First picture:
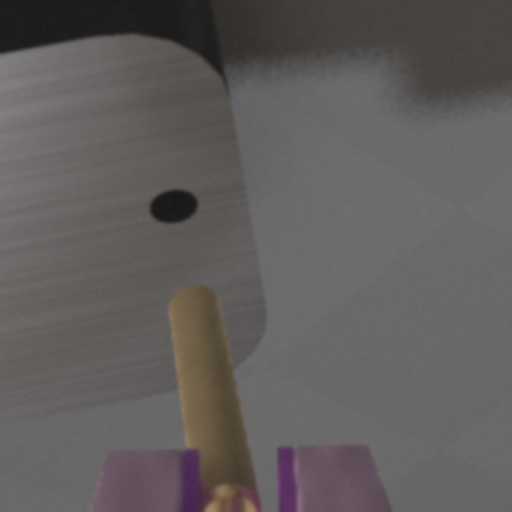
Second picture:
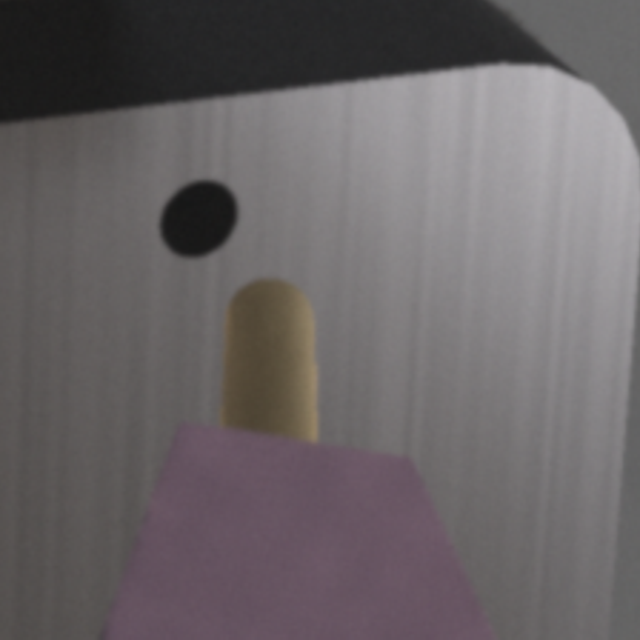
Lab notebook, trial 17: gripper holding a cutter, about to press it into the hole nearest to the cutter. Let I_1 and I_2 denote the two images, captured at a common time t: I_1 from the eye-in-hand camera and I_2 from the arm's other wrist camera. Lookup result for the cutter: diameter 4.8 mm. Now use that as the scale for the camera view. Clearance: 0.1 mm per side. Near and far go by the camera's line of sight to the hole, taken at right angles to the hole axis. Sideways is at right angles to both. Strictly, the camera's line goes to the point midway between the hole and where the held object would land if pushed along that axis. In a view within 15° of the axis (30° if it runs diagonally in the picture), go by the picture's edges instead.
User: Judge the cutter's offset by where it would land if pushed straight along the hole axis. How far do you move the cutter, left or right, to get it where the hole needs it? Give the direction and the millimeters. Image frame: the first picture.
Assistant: 1 mm left
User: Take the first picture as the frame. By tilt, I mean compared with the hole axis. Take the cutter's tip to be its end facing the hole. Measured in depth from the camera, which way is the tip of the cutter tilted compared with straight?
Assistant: Away from the camera
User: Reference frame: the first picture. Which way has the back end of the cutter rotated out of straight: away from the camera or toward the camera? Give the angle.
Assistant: Toward the camera, 22°
